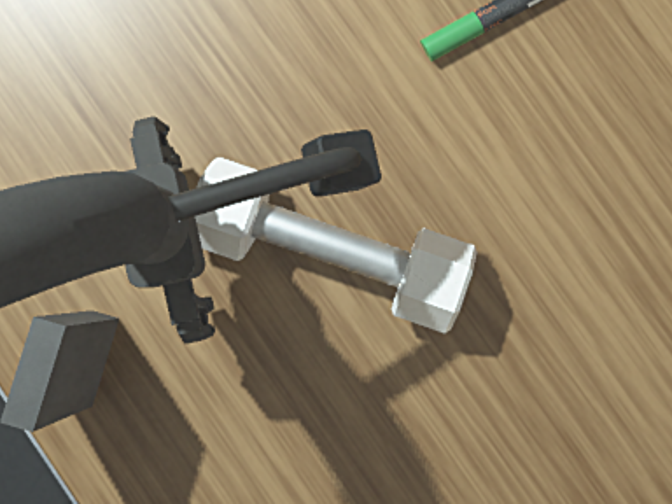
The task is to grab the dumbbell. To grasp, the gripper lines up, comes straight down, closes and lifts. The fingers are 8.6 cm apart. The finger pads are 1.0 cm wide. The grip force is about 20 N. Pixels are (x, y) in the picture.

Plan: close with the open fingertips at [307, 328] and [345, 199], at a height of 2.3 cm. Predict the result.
It's held firmly, and lifts cleanly.
